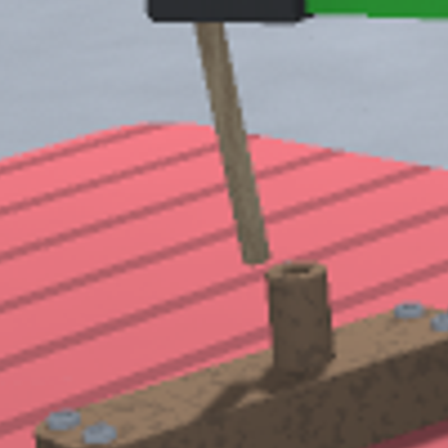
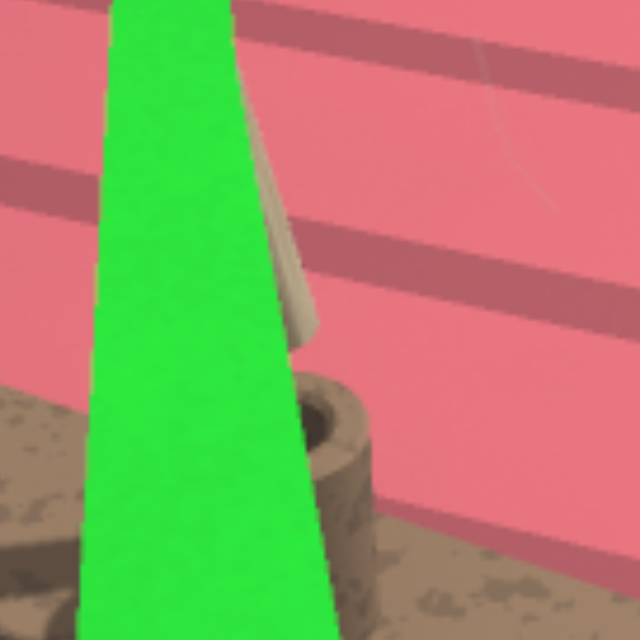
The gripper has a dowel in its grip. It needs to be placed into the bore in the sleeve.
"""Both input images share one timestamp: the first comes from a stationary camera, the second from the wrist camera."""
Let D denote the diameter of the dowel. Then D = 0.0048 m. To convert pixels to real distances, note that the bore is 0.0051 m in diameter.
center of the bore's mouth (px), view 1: [295, 269]
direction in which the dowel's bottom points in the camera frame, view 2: [0.27, 0.85, 0.45]
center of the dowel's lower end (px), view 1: [256, 258]
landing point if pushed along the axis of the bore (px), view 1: [257, 268]
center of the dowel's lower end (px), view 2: [283, 328]
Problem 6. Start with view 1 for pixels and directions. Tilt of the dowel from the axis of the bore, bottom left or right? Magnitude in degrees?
5° right
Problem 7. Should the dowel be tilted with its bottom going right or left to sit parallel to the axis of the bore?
left
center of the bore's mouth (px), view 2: [287, 421]
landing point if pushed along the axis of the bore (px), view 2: [284, 348]
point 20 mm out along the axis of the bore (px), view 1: [284, 154]
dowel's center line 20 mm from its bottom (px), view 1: [234, 151]
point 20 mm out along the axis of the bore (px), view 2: [271, 166]
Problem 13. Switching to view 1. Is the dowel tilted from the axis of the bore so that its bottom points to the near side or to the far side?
far side
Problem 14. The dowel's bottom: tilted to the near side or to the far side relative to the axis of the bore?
far side
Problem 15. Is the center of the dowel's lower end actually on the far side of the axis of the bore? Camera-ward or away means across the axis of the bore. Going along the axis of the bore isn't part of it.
yes
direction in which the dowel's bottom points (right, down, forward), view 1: [0.11, 0.88, 0.46]
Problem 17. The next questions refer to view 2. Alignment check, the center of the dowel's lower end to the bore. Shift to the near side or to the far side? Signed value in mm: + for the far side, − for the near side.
-7
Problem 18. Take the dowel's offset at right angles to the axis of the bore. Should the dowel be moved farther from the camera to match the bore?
No
